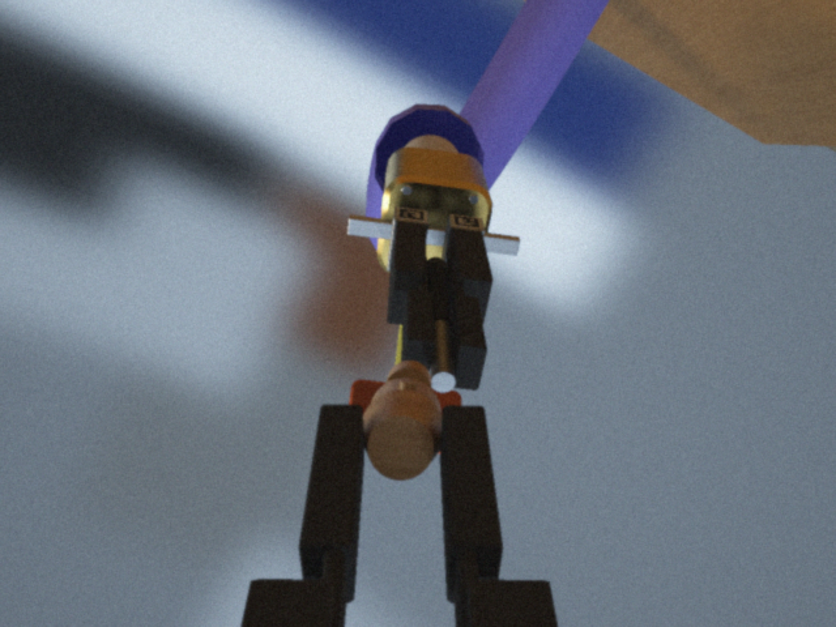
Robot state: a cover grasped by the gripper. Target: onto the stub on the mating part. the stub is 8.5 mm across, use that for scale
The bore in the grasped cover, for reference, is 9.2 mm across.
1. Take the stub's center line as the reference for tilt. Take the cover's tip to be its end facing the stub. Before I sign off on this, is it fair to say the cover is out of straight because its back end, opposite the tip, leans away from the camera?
No

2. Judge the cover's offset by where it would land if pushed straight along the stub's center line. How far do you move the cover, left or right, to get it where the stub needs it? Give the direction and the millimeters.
11.7 mm right

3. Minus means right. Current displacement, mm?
11.7 mm

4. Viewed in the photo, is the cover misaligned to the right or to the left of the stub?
Left

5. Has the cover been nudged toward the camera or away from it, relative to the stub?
Toward it

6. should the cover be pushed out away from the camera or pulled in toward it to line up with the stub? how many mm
pushed out away from the camera, 4.0 mm

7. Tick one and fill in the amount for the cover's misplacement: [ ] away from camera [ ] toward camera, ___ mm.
Toward camera, 4.0 mm
